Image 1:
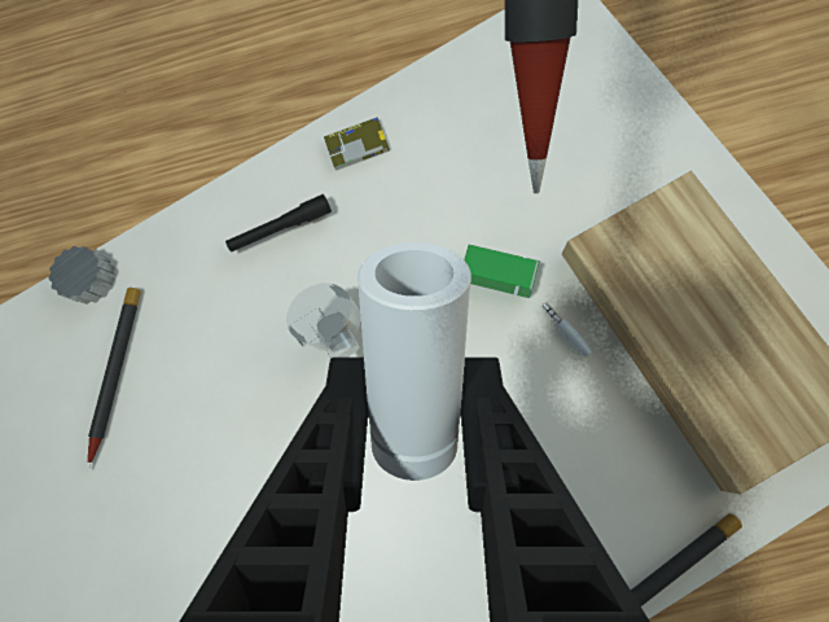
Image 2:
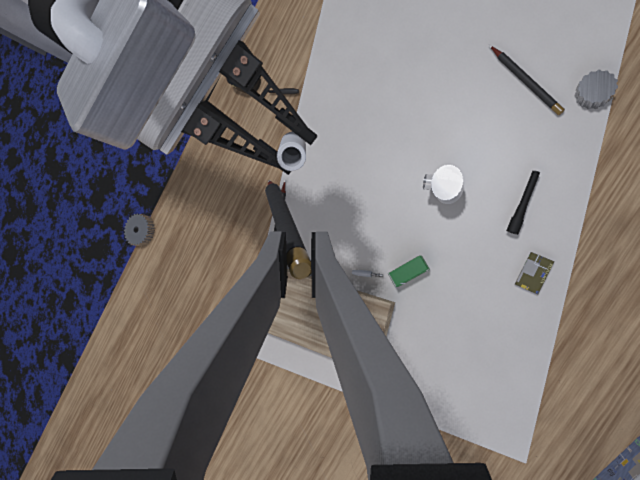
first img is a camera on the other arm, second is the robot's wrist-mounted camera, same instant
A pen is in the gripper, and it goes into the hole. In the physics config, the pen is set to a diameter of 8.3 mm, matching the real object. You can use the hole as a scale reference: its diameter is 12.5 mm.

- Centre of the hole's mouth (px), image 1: (414, 271)
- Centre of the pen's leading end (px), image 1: (536, 192)
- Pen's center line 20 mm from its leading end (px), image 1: (540, 27)
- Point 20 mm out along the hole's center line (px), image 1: (414, 151)
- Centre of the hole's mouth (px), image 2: (291, 156)
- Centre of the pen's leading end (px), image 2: (269, 180)
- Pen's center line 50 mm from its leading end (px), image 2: (280, 210)
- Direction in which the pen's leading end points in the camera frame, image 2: [-0.23, -0.42, 0.88]
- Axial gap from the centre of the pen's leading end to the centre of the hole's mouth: 16 mm
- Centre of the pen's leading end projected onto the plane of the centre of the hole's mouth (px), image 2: (271, 174)
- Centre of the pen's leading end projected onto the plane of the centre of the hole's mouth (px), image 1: (522, 286)
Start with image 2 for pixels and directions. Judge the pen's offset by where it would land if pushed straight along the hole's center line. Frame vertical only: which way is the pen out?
Toward the bottom
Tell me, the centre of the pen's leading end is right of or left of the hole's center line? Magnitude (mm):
Left, 13 mm
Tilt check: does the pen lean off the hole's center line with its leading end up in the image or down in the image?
Up
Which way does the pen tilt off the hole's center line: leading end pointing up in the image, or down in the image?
Up
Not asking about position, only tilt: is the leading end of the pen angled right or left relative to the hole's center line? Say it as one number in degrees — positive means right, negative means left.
-10
